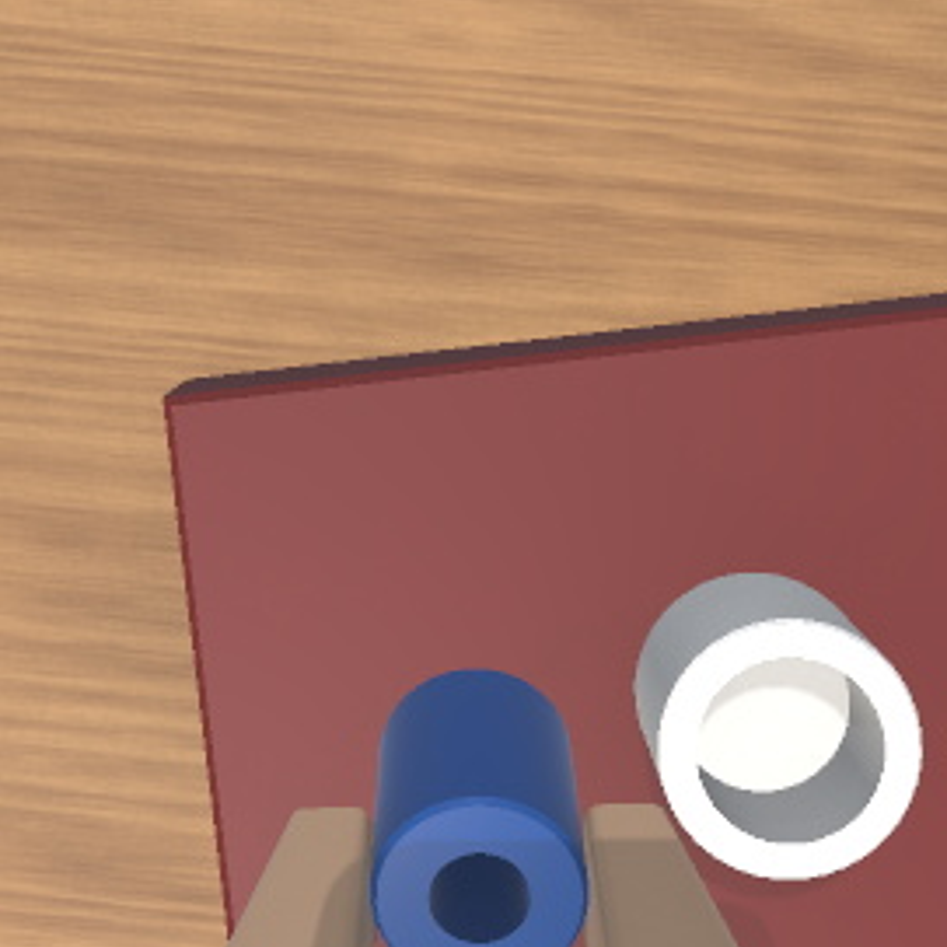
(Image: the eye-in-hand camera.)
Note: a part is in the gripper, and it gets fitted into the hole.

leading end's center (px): (475, 755)
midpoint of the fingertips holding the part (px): (478, 870)
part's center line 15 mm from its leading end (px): (478, 858)
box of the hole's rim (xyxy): [695, 656, 885, 844]
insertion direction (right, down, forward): [0.01, -0.04, 1.00]
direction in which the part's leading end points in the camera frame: [0.01, -0.24, 0.97]
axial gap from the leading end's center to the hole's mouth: 9.1 mm
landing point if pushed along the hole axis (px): (473, 723)
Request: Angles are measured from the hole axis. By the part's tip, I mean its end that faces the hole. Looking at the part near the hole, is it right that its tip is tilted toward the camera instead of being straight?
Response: Yes
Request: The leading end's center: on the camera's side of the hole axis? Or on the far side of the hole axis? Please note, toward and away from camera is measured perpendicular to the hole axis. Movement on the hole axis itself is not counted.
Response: camera's side
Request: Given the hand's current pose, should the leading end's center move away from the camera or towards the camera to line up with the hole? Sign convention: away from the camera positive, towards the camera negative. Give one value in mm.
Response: 11.3
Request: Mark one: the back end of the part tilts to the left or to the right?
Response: left
